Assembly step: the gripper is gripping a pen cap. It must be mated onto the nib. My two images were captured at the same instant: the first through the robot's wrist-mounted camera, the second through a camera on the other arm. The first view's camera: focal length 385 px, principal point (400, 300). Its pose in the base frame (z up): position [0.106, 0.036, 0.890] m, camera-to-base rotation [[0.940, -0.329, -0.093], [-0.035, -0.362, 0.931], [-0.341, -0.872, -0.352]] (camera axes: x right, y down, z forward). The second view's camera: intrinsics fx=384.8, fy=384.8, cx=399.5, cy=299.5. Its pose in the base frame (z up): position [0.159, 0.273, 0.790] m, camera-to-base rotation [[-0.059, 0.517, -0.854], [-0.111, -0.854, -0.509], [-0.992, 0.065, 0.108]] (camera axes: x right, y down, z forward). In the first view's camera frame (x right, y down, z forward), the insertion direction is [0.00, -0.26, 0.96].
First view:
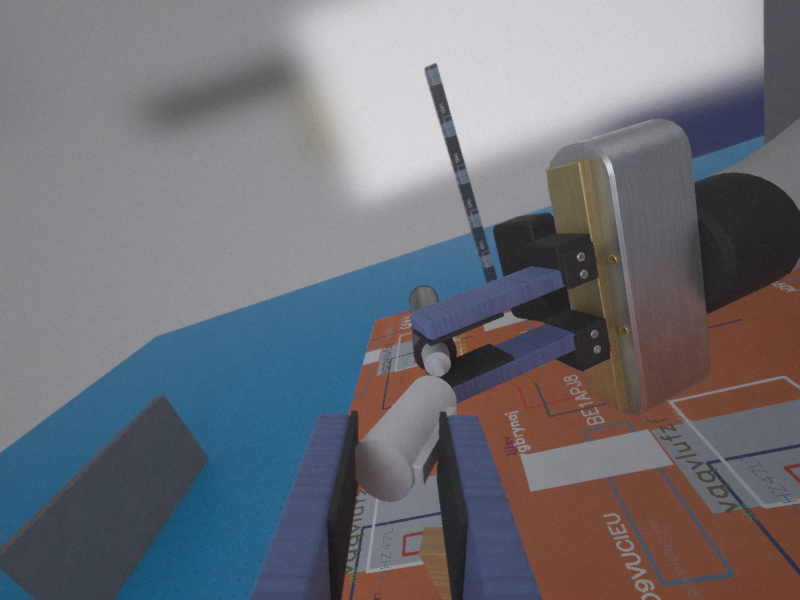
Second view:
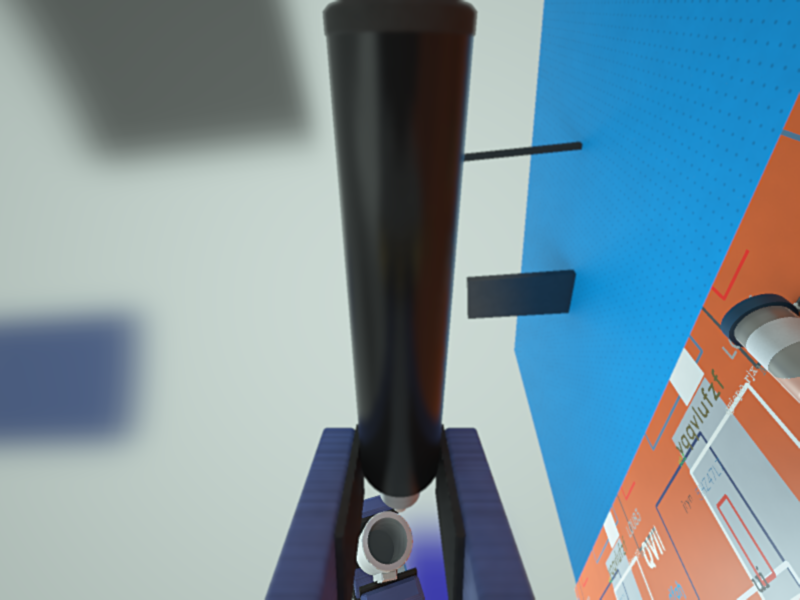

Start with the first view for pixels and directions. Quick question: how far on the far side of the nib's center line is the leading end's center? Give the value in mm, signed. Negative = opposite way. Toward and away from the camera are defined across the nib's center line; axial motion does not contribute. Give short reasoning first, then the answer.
The first view: leading end at (432, 398), nib at (439, 372)
The second view: leading end at (387, 540), nib at (400, 505)
Let g be the gap along the axis, d the offset away from the first view's camera, and s the offset to the right in the first view
s ≈ -4.1 mm
In the first view it looks 8.0 mm out along the axis: 0.45 g + 0.89 d + 0.03 s = 8.0
In the second view it looks 9.8 mm out along the axis: 0.51 g - 0.09 d + 0.86 s = 9.8
Solving: g = 25.5 mm, d = -3.7 mm
Answer: -3.7
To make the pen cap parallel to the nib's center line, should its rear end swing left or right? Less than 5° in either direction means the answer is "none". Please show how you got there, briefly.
Leading end at (432, 398)
30 mm back along its center line: (396, 448)
If it were straight, that would be at (441, 457)
The difference has a component of 43.2 px left
At about 3.79 px/mm, that's 43.2 / 3.79 = 11.4 mm
Its rear end leans asin(11.4 / 30) = 22° that way, so its leading end points right
Answer: Right
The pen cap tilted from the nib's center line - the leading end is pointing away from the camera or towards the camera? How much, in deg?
Away, 6°
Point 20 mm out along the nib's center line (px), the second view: (400, 543)
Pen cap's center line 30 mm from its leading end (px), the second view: (378, 548)
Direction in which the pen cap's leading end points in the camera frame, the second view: [0.14, -0.60, -0.79]
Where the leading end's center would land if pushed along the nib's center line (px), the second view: (386, 493)
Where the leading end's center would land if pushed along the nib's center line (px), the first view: (427, 366)
